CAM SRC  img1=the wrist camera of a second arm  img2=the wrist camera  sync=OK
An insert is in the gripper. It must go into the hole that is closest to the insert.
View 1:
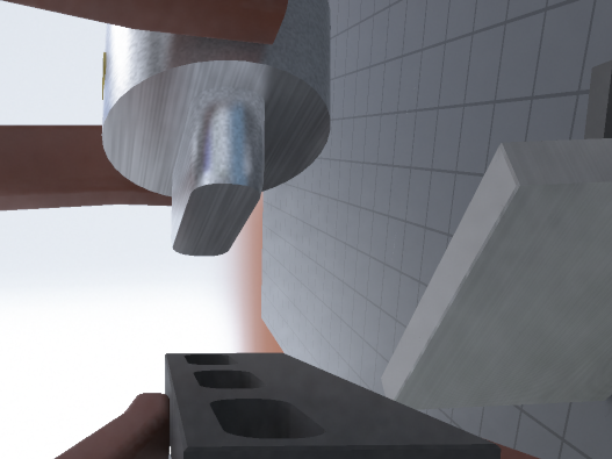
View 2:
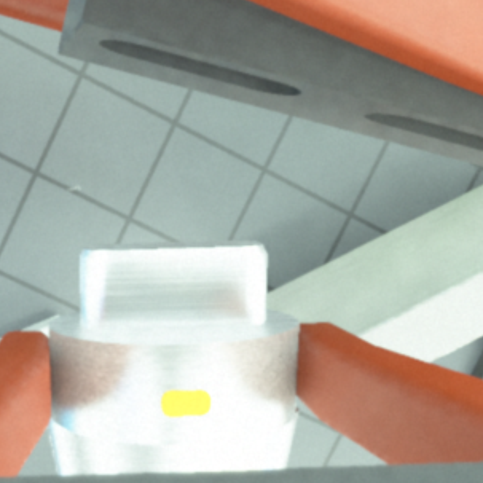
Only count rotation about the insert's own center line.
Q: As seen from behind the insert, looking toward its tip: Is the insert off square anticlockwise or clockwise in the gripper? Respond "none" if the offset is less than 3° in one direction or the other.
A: none
